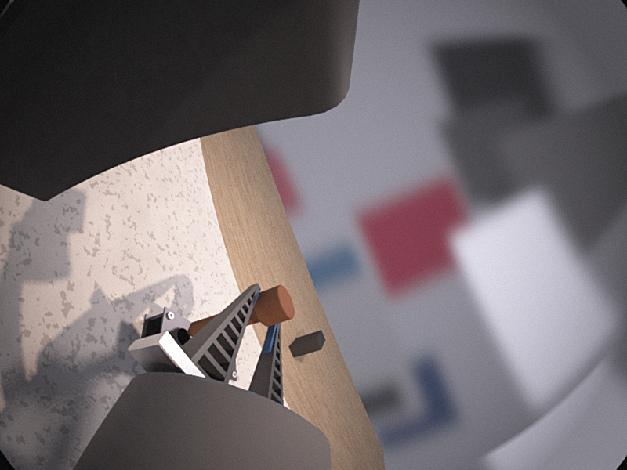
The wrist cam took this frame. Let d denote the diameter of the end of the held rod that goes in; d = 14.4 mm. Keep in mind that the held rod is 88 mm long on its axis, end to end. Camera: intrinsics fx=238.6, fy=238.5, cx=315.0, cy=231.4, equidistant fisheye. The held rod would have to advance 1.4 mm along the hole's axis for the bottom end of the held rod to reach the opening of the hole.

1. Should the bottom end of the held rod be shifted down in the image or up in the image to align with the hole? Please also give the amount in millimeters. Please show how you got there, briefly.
Tip at (188, 332), hole at (184, 337)
Gap along the axis ≈ 1.4 mm
Pushed straight in, it lands at (187, 333)
Its miss has a component of 3.3 px up in the image
Scale that way ≈ 1.28 px/mm
Offset = 3.3 / 1.28 = 2.6 mm
=> Down, 2.6 mm

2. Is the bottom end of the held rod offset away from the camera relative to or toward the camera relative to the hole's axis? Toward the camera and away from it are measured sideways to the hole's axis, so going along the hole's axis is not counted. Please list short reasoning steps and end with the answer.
Tip at (188, 332), hole at (184, 337)
Gap along the axis ≈ 1.4 mm
Pushed straight in, it lands at (187, 333)
Its miss has a component of 4.4 px away from the camera
Scale that way ≈ 0.84 px/mm
Offset = 4.4 / 0.84 = 5.2 mm
=> Away

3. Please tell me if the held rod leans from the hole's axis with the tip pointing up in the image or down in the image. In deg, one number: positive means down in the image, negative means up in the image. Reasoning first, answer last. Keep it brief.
Tip at (188, 332)
50 mm back along its center line: (238, 317)
If it were straight, that would be at (238, 317)
The difference has a component of 0.0 px up in the image
At about 1.44 px/mm, that's 0.0 / 1.44 = 0.0 mm
Its tail end leans asin(0.0 / 50) = 0° that way
=> 0
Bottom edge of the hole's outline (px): (187, 346)
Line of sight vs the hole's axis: 45°
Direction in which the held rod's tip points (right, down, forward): [-0.92, 0.39, 0.11]
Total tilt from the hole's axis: 0°
